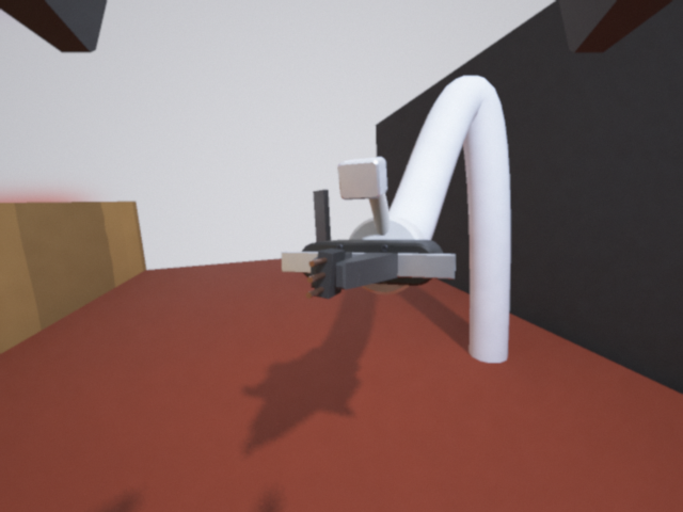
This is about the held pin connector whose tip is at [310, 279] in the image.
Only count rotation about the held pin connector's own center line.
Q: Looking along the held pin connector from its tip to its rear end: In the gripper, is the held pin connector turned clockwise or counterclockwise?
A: Clockwise

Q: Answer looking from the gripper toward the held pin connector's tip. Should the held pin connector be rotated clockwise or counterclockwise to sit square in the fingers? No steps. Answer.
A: Clockwise

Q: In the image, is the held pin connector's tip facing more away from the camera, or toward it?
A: Toward
